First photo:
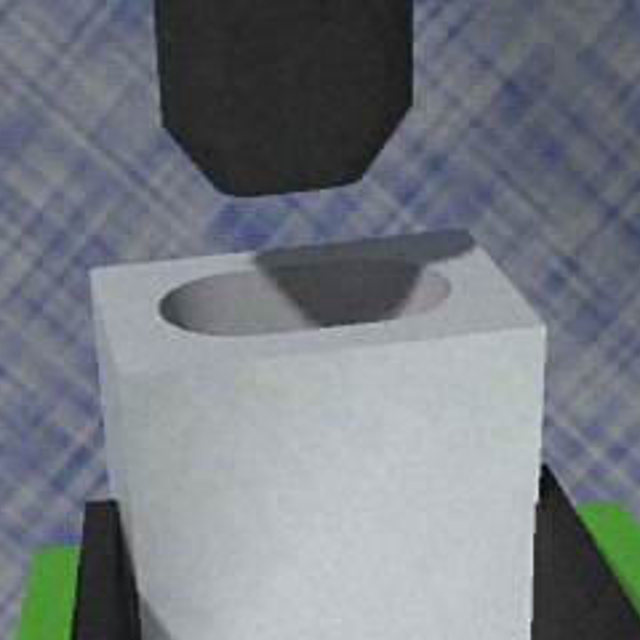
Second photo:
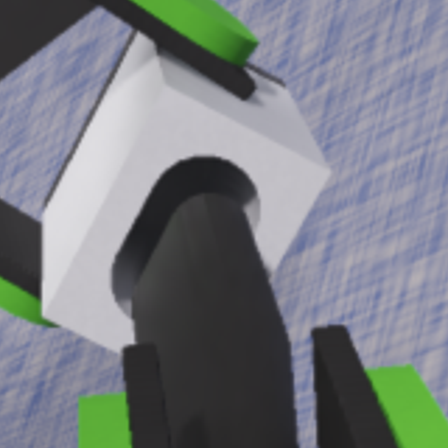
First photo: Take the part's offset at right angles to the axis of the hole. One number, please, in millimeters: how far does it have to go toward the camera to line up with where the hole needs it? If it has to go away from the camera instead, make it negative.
-0.9 mm
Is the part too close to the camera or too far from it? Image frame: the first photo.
Too close
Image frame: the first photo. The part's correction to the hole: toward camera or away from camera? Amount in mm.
Away from camera, 0.9 mm.
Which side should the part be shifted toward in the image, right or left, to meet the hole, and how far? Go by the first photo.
Right, 0.7 mm
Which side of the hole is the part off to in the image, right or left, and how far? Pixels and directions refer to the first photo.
Left, 0.7 mm
